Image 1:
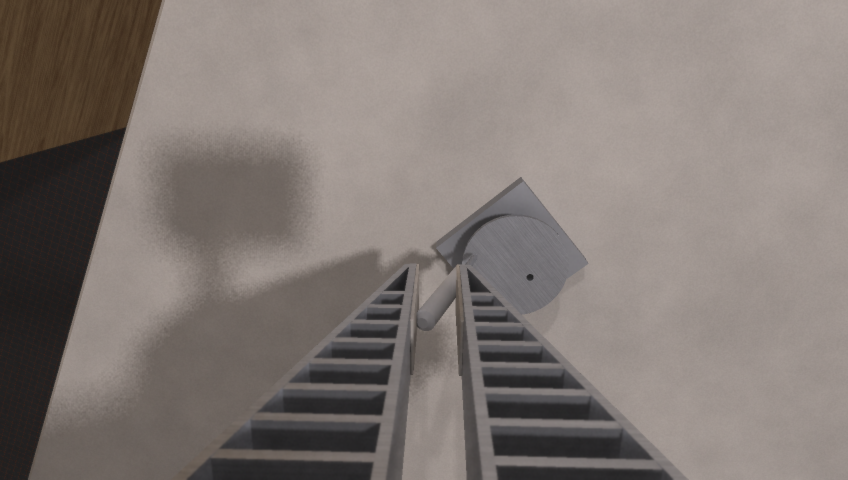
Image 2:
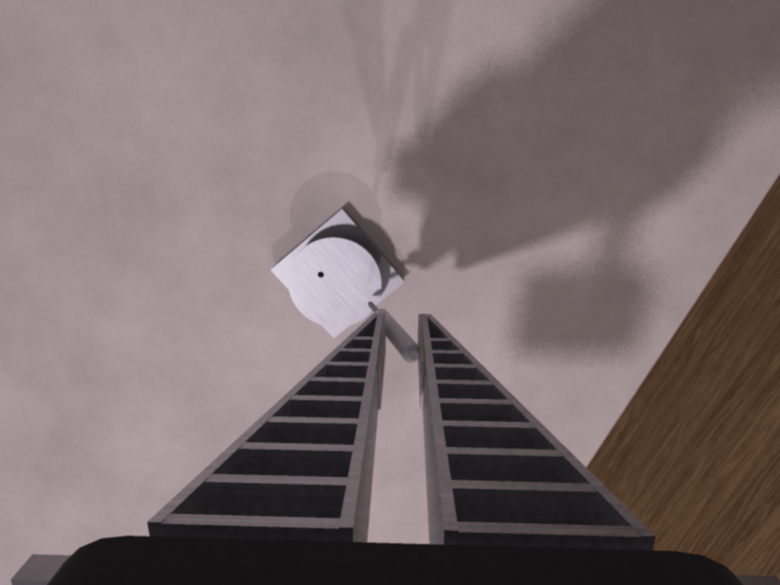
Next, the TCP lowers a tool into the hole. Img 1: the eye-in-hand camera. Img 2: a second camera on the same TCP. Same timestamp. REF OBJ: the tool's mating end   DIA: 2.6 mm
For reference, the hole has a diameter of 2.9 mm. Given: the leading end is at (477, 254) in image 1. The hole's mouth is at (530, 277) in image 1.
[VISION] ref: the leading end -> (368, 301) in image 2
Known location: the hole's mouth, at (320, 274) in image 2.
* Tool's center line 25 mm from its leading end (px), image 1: (458, 277)
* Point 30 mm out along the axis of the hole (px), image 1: (539, 309)
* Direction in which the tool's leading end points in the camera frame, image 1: [0.34, -0.31, 0.89]
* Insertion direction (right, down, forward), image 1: [0.05, -0.32, 0.95]
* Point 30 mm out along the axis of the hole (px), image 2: (310, 294)
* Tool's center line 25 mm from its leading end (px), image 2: (383, 319)
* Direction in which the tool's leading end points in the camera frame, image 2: [-0.29, -0.28, 0.92]
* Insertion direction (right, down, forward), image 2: [0.01, -0.30, 0.95]
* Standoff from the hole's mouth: 5.2 mm
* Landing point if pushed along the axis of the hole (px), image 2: (369, 298)
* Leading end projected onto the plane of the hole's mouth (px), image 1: (476, 250)
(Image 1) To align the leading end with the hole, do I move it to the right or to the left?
Right
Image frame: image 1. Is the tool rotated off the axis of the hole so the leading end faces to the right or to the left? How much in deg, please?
17° right
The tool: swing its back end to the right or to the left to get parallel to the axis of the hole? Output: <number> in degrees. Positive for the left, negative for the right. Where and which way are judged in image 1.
-17
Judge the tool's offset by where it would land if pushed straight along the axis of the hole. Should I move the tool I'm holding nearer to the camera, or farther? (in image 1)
I should move it farther.
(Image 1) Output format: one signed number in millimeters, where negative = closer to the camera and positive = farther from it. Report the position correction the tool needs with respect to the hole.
16.2
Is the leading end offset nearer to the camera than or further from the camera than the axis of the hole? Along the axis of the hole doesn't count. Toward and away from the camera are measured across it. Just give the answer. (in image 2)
Further
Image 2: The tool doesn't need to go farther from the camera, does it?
No, it doesn't.
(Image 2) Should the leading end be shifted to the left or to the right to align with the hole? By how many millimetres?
24.4 mm left
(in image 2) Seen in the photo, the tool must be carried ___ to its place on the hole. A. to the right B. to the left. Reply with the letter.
B
